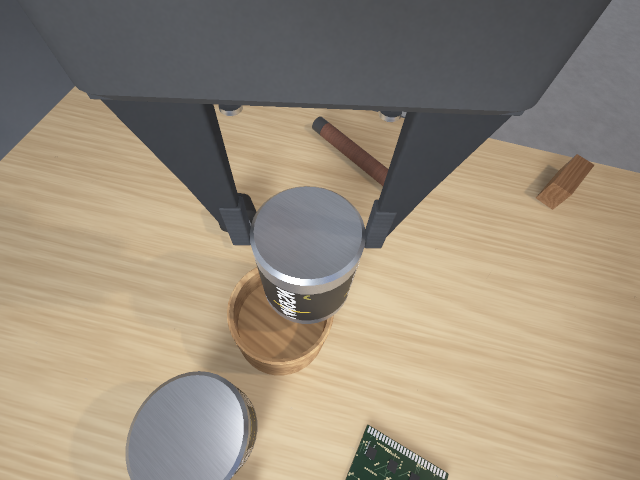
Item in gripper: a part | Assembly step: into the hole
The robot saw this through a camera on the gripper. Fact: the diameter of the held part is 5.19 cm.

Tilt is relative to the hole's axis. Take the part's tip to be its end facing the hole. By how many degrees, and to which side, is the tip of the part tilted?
3° to the right
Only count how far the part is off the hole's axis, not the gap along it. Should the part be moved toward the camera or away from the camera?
toward the camera
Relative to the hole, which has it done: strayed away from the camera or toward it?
away
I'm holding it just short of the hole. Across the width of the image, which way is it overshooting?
To the right.
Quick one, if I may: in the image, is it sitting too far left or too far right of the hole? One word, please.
right
